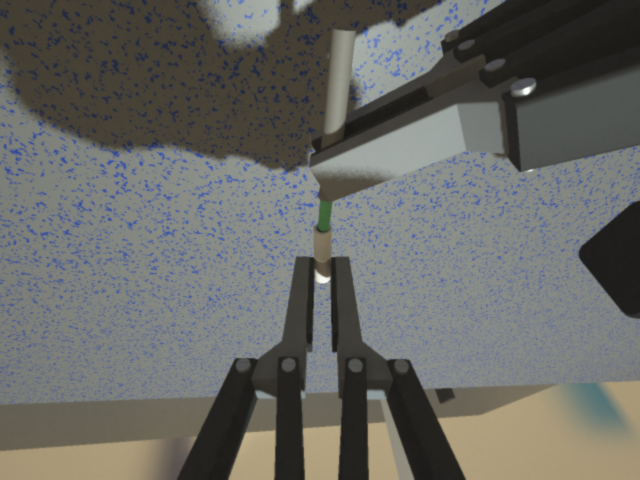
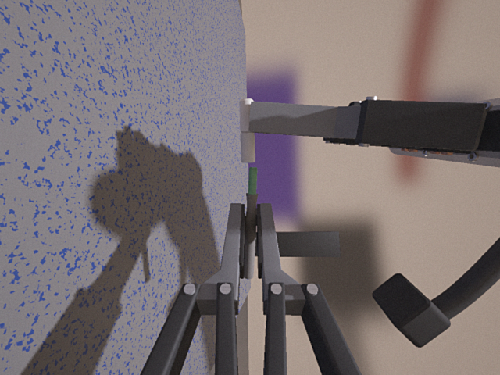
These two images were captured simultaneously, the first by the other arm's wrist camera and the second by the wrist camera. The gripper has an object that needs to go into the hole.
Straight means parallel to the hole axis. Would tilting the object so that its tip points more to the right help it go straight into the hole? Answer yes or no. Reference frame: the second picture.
no
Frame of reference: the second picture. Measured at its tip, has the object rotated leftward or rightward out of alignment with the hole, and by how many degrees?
Rightward, 4°
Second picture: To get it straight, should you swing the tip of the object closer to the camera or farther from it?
closer
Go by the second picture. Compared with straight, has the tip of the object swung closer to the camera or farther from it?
farther
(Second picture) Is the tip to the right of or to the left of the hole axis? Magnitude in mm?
Right, 3.0 mm
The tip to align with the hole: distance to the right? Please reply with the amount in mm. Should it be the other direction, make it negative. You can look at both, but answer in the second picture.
-3.0
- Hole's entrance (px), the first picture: (322, 228)
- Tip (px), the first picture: (323, 228)
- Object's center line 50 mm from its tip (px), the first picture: (336, 103)
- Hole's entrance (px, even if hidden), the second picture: (248, 162)
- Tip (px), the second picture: (253, 167)
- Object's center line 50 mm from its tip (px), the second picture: (249, 247)
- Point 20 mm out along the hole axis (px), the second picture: (249, 195)
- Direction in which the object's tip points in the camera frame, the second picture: [0.04, -0.99, -0.14]
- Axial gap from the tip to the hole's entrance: 3.0 mm
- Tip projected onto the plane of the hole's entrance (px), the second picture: (253, 162)
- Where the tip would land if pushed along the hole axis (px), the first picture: (323, 233)
